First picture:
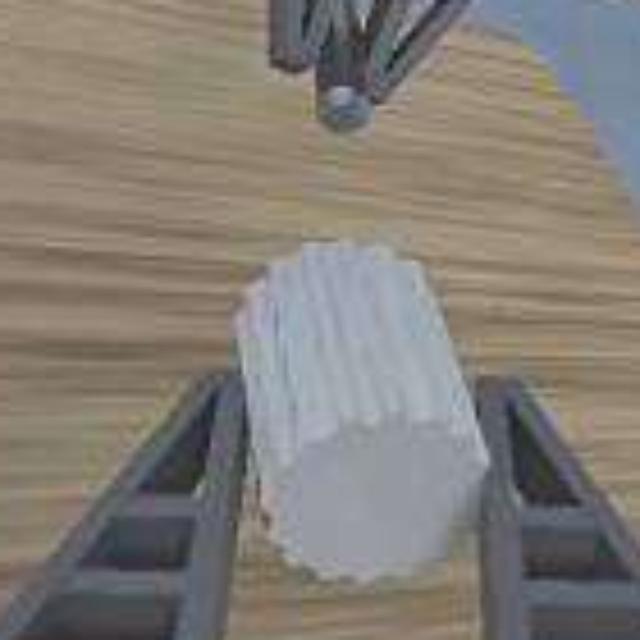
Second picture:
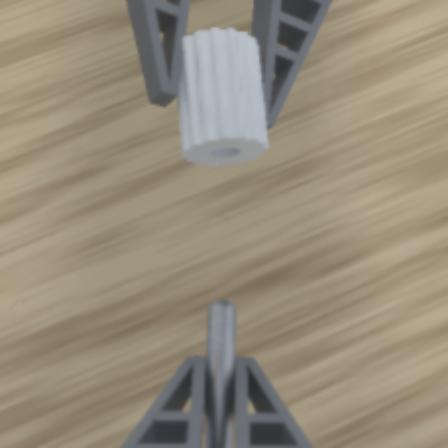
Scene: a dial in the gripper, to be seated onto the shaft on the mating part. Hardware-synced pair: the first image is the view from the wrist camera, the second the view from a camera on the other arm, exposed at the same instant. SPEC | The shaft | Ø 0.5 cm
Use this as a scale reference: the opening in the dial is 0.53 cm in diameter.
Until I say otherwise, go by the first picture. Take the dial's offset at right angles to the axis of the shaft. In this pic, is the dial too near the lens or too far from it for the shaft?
Too far

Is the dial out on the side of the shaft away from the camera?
Yes

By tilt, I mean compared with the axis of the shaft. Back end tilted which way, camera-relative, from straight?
Away from the camera.

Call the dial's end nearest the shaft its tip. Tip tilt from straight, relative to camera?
2.4° toward the camera.

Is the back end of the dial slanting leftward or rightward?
It slants rightward.

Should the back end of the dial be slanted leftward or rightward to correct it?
It should be slanted leftward.

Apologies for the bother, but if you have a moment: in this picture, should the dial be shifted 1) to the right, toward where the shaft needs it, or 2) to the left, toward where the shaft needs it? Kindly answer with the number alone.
1

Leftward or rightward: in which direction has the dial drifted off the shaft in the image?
Leftward

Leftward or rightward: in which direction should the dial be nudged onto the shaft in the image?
Rightward
